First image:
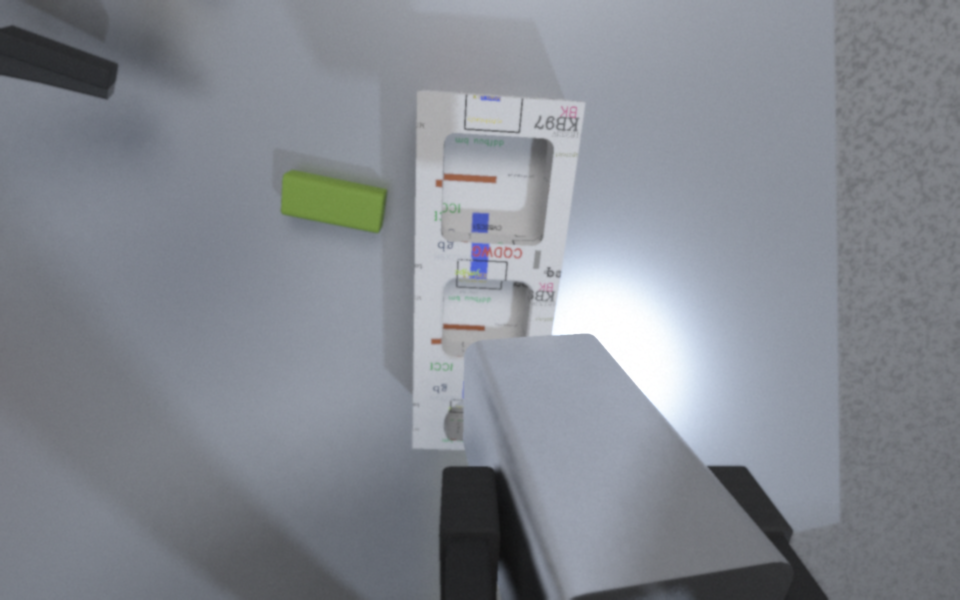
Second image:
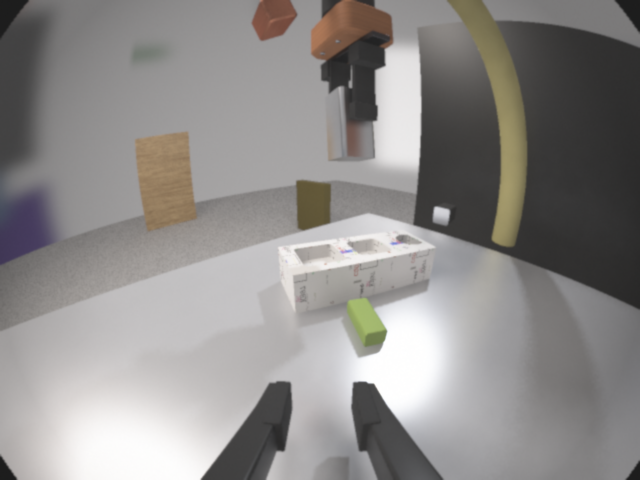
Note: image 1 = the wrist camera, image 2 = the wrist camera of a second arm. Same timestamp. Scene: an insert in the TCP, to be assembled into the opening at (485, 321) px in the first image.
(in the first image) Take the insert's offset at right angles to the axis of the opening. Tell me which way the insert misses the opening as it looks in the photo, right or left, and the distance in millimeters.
Right, 11.1 millimeters

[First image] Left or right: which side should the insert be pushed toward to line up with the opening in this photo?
left

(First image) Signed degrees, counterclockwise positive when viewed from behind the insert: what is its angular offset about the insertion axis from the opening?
+3

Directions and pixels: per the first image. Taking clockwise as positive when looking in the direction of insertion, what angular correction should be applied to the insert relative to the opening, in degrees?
3°

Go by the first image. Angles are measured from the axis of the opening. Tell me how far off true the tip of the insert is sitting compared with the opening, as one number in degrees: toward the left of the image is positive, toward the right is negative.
9°

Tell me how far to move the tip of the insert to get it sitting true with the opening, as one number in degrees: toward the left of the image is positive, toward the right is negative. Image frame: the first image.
-9°

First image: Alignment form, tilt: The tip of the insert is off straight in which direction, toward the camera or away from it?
The tip is off straight by 3° toward the camera.

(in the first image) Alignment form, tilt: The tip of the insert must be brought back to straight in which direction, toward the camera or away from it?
The tip must be brought back 3° away from the camera.

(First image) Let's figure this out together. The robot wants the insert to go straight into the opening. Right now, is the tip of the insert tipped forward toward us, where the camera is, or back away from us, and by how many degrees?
Forward toward us, 3 degrees.

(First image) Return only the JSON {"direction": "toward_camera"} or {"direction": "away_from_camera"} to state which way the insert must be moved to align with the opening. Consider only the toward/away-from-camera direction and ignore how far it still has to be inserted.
{"direction": "away_from_camera"}

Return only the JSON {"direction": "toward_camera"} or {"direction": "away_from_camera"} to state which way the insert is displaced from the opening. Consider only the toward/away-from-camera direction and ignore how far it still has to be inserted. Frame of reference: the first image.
{"direction": "toward_camera"}

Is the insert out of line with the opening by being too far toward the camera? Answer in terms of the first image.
Yes
